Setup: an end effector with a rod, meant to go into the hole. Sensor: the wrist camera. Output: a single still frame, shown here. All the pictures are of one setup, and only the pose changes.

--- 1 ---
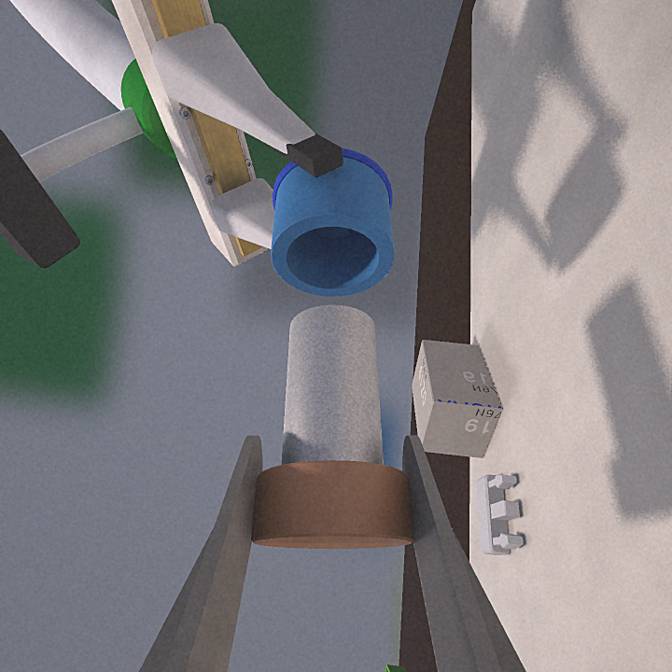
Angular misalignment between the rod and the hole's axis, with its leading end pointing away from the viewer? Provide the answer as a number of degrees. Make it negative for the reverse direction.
0
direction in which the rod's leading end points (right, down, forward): [0.00, -0.86, 0.52]

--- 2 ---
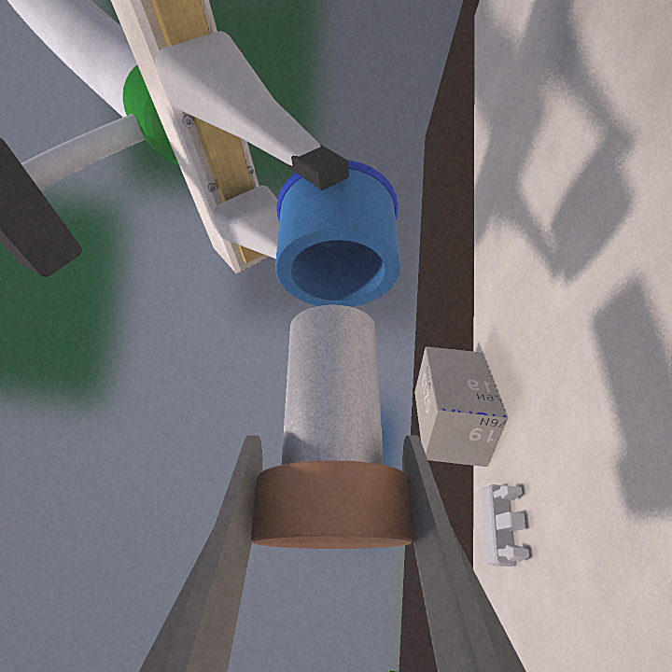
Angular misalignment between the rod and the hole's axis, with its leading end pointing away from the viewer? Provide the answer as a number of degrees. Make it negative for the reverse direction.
0
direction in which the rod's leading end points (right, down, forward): [0.00, -0.86, 0.51]

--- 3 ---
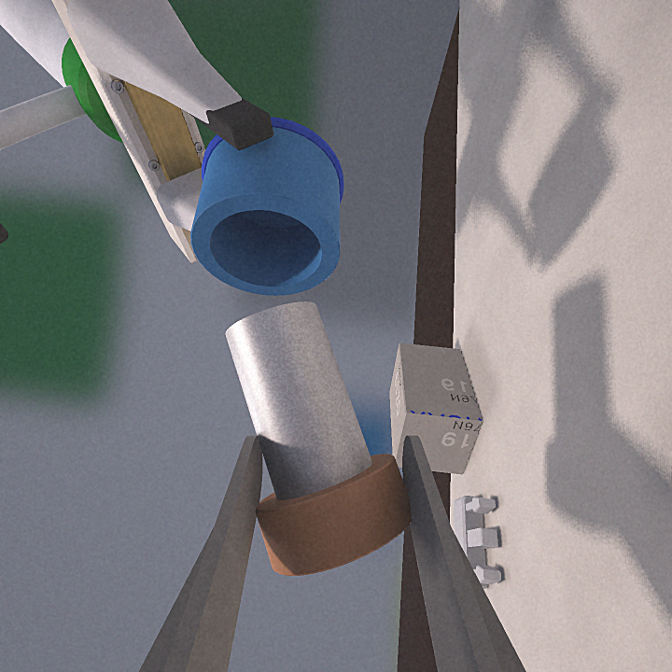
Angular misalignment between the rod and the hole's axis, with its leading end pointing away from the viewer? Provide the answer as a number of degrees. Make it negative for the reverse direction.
-17
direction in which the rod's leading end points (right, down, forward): [-0.33, -0.93, 0.17]

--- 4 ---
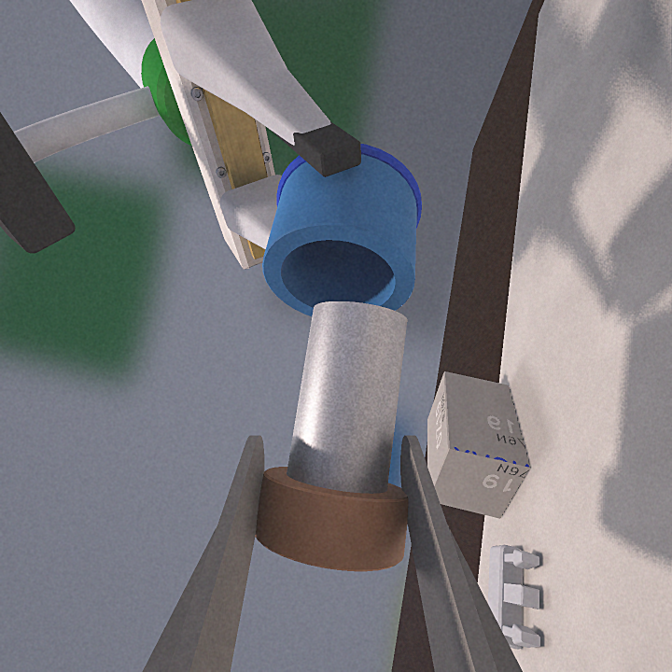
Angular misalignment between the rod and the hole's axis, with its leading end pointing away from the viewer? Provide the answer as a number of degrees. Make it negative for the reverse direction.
-21
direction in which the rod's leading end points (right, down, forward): [0.15, -0.97, 0.18]

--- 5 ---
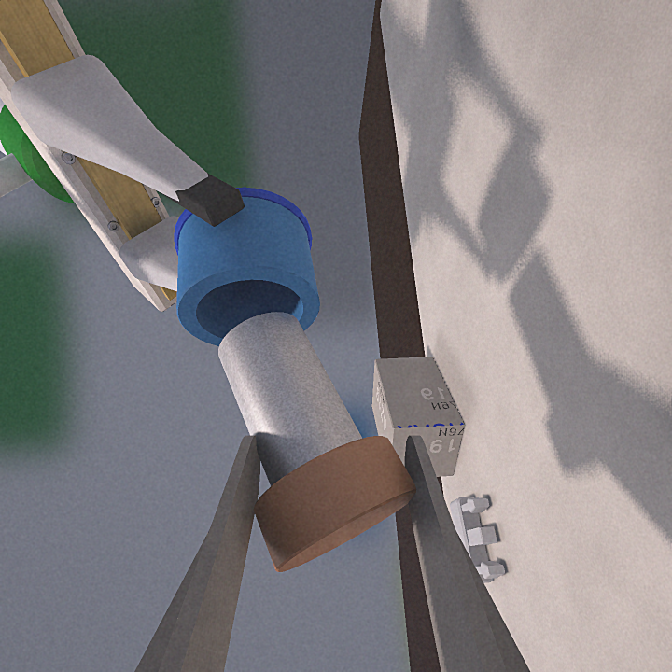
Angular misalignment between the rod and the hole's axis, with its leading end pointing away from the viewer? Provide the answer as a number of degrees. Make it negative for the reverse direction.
+3
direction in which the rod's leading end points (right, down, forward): [-0.45, -0.76, 0.48]

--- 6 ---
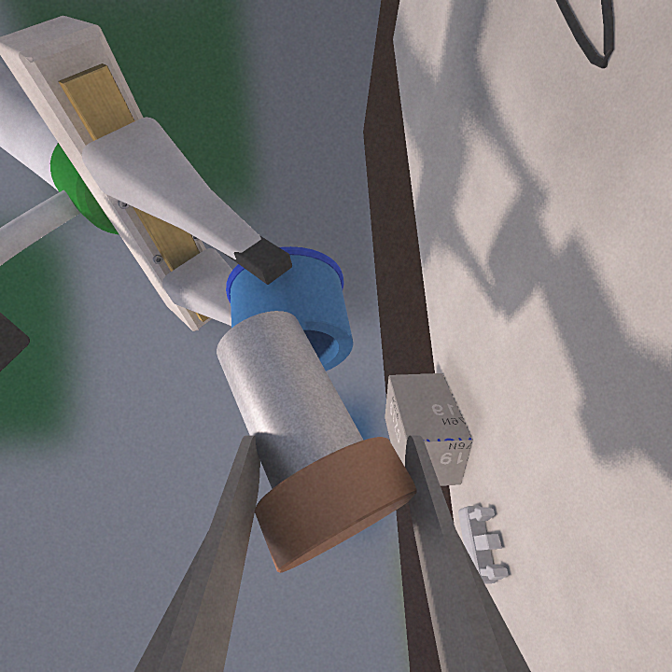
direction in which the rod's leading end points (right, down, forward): [-0.45, -0.77, 0.45]

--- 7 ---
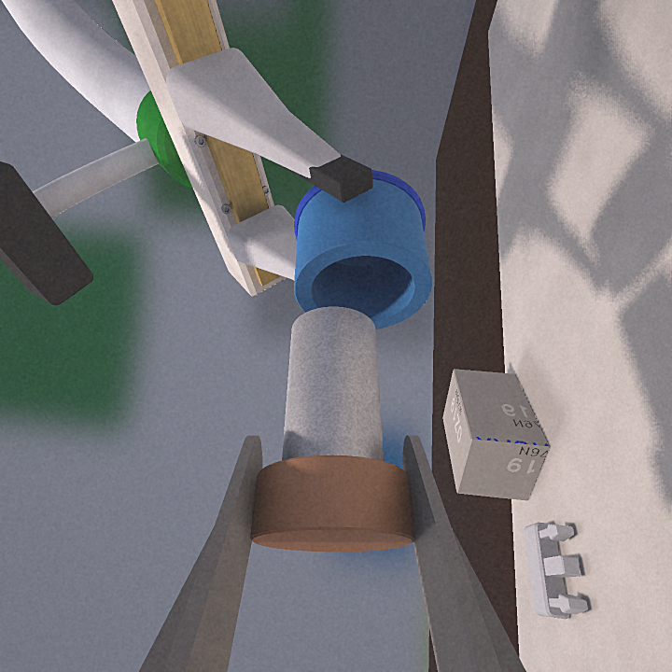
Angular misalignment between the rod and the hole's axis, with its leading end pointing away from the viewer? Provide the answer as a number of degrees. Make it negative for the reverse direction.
0
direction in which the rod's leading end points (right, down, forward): [0.01, -0.83, 0.56]

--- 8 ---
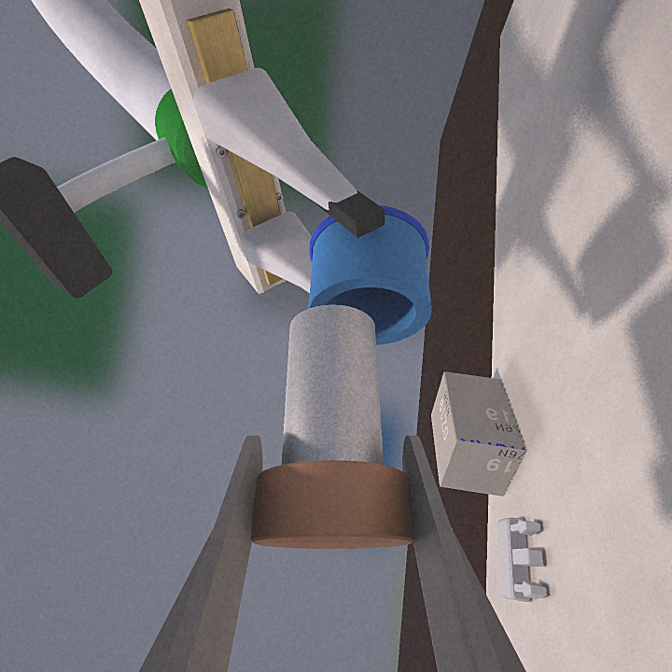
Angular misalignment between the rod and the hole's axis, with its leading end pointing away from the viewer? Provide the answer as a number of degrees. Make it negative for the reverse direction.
0
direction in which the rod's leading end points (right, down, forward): [0.00, -0.86, 0.52]
